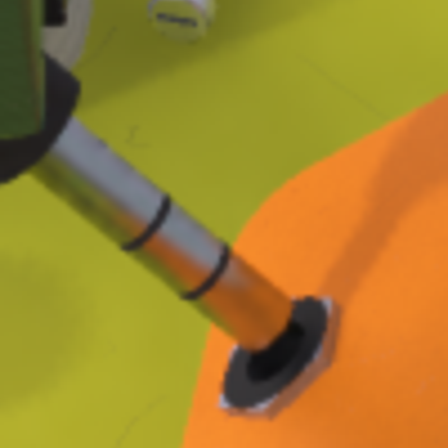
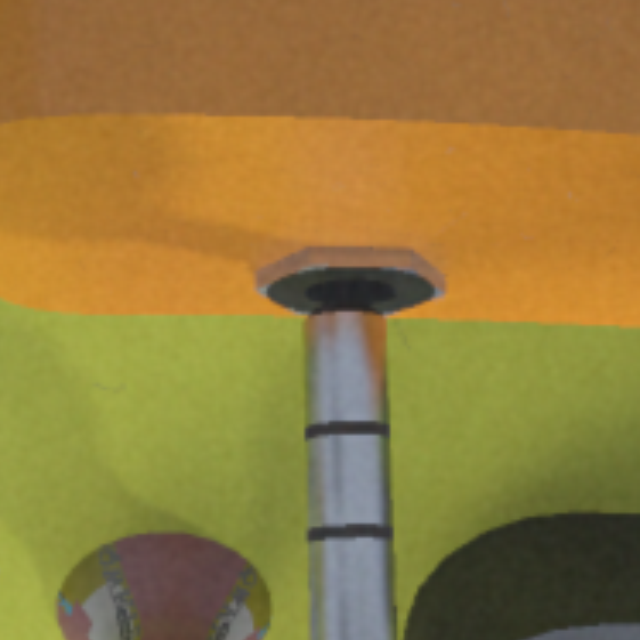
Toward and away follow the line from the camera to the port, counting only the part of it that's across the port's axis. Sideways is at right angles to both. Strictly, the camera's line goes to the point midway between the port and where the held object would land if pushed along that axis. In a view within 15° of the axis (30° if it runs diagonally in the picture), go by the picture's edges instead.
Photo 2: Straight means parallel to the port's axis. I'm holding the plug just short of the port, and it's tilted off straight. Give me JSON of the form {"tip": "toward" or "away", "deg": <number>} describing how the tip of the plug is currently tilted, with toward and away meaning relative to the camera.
{"tip": "toward", "deg": 2}
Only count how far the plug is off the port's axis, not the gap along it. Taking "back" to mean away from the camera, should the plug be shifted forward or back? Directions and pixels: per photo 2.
back
